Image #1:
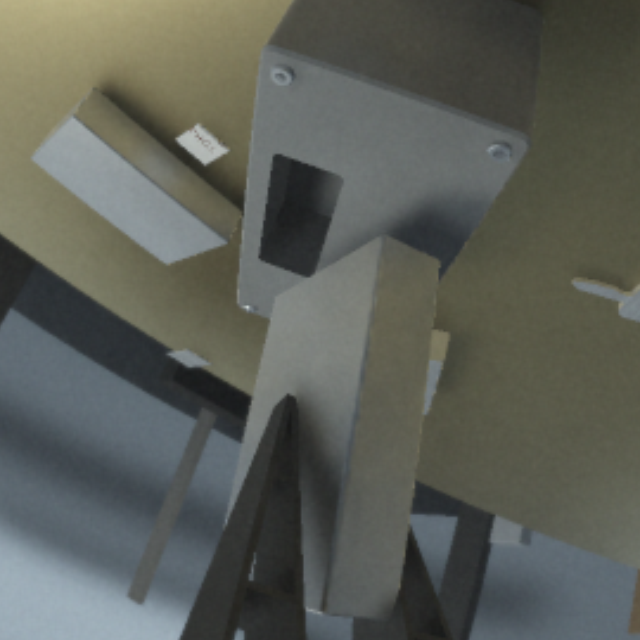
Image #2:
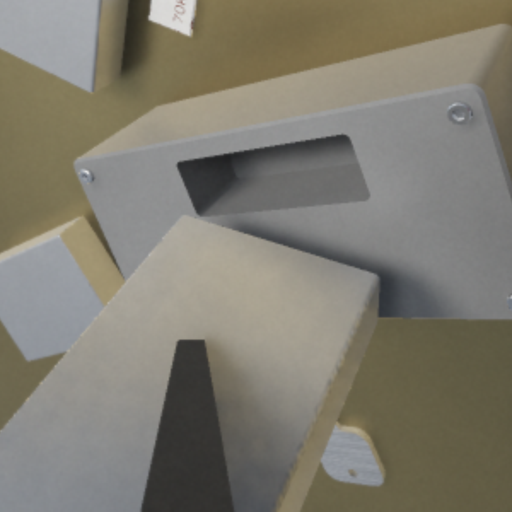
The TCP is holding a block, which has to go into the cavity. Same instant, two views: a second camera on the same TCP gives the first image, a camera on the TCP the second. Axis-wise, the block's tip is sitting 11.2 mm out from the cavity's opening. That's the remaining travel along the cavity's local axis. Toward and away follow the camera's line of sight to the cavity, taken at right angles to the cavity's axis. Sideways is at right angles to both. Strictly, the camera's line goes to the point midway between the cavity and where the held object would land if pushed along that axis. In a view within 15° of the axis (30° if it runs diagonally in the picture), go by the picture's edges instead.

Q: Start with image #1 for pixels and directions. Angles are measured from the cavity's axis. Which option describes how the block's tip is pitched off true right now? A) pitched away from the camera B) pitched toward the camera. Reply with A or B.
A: B
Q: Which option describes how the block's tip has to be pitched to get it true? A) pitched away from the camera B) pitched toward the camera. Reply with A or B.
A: A
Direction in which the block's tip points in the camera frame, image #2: [0.48, -0.49, 0.73]
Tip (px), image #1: (349, 280)
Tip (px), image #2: (275, 265)
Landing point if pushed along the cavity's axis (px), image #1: (361, 244)
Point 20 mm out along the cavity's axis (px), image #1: (269, 288)
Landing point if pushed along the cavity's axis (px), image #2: (294, 241)
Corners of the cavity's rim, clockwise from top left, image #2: (174, 162), (348, 133), (372, 200), (198, 217)
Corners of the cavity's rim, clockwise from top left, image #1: (273, 151), (345, 177), (312, 279), (258, 259)
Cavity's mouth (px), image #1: (295, 224)
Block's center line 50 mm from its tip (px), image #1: (313, 479)
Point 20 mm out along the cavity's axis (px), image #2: (226, 220)
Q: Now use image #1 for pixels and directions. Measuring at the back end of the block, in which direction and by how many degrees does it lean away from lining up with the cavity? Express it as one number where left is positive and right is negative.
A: -8°
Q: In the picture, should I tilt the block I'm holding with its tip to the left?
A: No
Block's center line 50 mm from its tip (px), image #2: (163, 446)
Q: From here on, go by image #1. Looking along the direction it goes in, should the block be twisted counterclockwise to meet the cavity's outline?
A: Yes.
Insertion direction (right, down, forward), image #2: [0.50, -0.37, 0.78]
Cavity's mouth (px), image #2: (265, 179)
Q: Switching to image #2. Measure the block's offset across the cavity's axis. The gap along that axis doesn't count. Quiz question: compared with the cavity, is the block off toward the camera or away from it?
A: Away from it
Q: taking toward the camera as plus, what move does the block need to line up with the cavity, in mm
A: +9.2 mm
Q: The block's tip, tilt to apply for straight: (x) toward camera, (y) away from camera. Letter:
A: y
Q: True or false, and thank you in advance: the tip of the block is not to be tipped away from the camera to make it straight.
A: False
